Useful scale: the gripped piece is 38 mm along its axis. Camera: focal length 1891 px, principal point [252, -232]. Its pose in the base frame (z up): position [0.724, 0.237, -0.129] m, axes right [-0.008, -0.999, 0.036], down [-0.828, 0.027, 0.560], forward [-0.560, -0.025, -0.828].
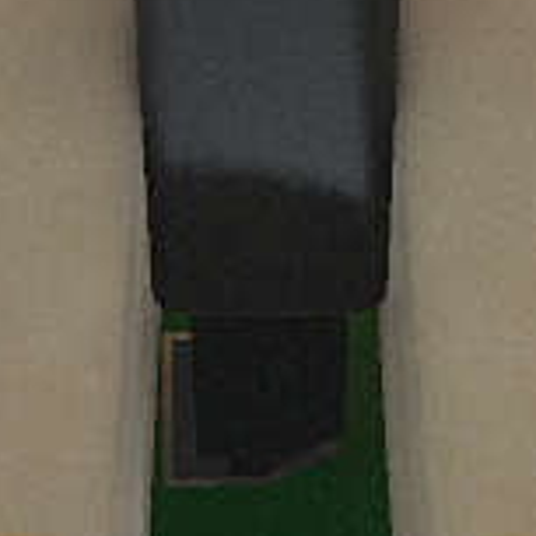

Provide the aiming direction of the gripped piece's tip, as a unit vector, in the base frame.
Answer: [-1.00, 0.00, 0.00]
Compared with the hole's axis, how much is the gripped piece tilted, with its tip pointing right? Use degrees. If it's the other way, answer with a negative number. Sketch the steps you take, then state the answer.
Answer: Tip at [270, 392]
20 mm back along its center line: [268, 104]
If it were straight, that would be at [269, 104]
The difference has a component of 1.1 px left
At about 22.33 px/mm, that's 1.1 / 22.33 = 0.0 mm
Its back end leans asin(0.0 / 20) = 0° that way
So: 0
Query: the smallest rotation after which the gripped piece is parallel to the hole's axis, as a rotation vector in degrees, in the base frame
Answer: [0, 0, 0]
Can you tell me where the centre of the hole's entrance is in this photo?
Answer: [247, 405]
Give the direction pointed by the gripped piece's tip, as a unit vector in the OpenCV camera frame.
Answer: [0.01, 0.83, 0.56]
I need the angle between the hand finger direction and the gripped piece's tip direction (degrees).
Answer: 90
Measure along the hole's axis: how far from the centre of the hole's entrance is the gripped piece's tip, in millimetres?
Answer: 1.0 mm
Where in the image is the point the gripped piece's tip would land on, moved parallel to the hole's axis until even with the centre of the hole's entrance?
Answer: [270, 405]
